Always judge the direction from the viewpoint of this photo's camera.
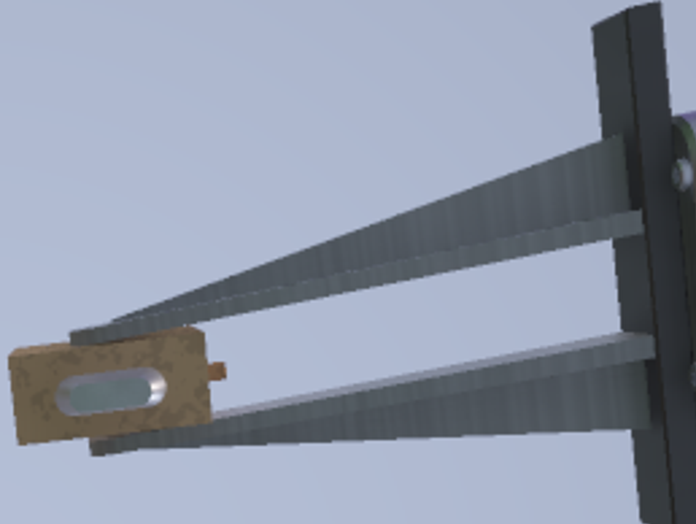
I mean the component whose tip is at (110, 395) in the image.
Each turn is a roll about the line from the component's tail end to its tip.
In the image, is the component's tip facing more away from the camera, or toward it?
Toward

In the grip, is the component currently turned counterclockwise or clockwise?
Clockwise
